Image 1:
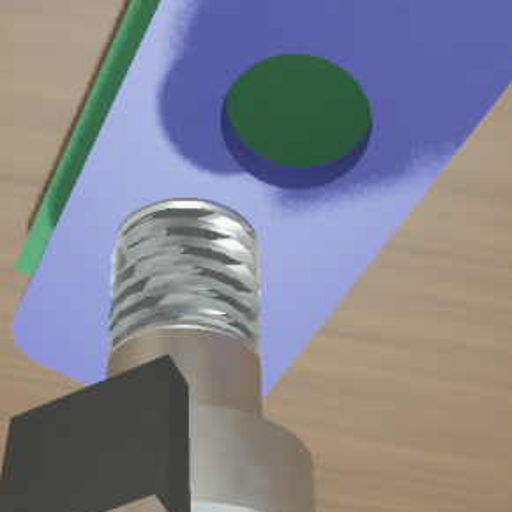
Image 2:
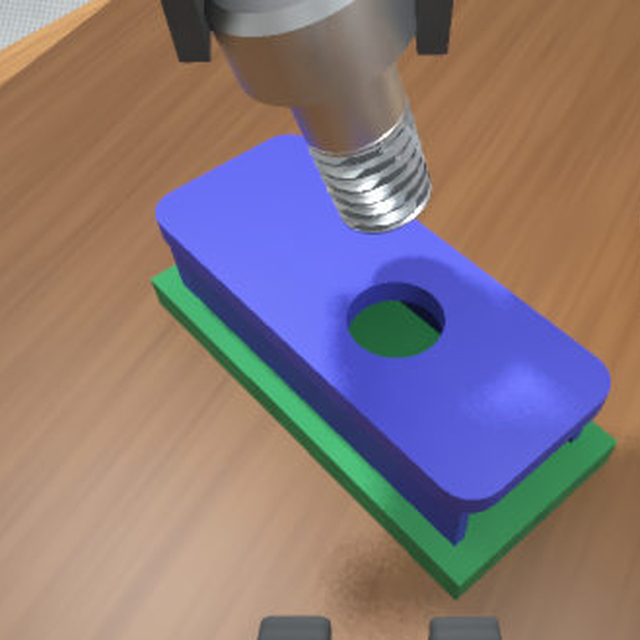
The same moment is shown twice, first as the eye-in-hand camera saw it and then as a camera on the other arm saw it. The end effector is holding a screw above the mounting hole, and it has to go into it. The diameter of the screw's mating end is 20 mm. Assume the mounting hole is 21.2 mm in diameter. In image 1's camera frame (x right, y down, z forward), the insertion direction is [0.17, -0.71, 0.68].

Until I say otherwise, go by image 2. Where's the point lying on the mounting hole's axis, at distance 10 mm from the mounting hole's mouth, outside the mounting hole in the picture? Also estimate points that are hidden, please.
(396, 286)
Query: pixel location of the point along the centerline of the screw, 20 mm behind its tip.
(353, 115)
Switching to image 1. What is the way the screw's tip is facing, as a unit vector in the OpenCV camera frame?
[0.02, -0.87, 0.49]
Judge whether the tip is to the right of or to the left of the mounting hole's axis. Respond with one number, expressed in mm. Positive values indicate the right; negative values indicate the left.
-11
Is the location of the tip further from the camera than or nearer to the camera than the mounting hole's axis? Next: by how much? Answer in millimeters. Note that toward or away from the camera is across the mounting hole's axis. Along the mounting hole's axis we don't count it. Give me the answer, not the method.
further, 9 mm
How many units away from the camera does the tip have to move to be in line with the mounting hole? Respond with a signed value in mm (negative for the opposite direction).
-9
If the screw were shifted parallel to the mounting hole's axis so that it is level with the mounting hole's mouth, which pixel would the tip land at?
(207, 163)
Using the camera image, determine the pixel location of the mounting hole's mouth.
(295, 124)
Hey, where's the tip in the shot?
(186, 243)
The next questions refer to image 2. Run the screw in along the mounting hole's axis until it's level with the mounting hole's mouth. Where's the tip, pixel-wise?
(385, 269)
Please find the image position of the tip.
(385, 199)
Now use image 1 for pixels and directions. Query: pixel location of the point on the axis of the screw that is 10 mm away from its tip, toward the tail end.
(185, 303)
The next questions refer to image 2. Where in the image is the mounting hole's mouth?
(395, 318)
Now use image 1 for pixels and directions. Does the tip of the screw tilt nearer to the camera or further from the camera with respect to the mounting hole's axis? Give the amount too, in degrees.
nearer, 13°
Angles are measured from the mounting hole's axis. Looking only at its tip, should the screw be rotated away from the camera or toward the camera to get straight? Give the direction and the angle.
Away from the camera, 13°
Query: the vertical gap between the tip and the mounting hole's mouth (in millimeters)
19 mm
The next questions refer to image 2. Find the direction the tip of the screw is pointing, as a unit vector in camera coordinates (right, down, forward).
[0.26, 0.44, 0.86]
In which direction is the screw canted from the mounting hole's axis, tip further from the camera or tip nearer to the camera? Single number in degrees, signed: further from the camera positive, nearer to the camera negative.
+3
